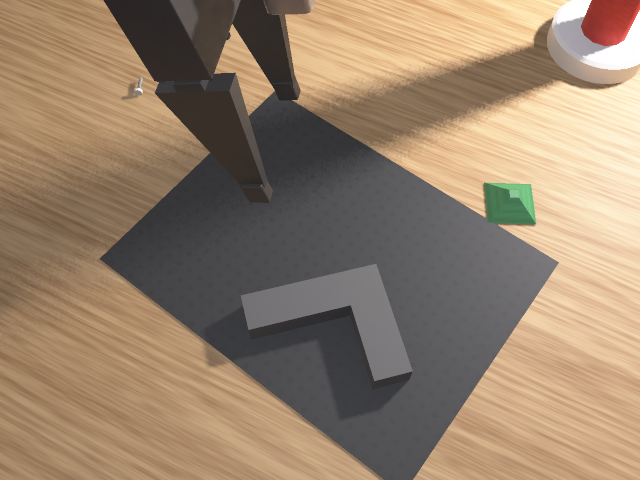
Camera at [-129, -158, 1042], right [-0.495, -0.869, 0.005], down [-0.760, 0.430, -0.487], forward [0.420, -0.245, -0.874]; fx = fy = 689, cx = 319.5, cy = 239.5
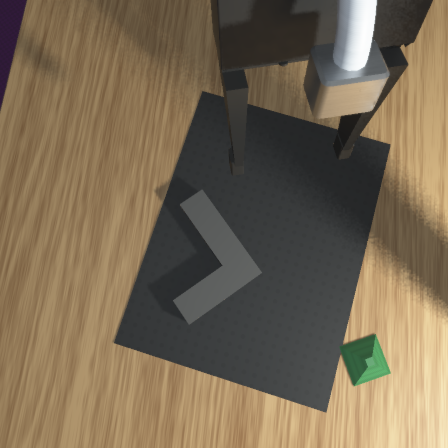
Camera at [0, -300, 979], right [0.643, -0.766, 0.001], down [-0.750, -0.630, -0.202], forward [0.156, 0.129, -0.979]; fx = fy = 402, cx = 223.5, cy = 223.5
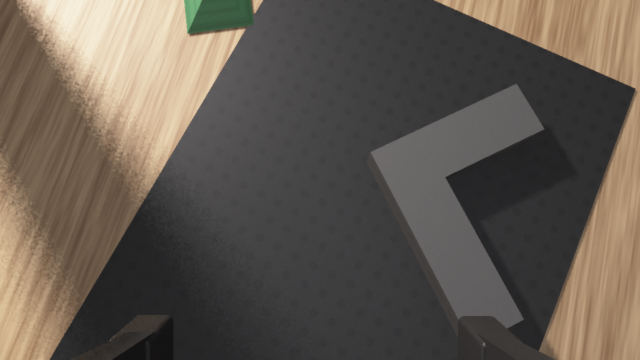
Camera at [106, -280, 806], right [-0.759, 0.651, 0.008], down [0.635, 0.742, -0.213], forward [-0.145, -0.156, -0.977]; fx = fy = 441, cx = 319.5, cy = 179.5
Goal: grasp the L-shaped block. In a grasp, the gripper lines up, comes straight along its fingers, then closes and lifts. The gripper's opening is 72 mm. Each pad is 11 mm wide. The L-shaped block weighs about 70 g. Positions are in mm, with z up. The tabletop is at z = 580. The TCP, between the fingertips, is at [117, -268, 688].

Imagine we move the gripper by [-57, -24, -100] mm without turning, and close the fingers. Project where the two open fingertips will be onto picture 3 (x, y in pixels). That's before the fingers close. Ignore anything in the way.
[299, 195] and [442, 195]

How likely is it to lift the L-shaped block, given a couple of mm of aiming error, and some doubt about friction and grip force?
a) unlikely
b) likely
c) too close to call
a
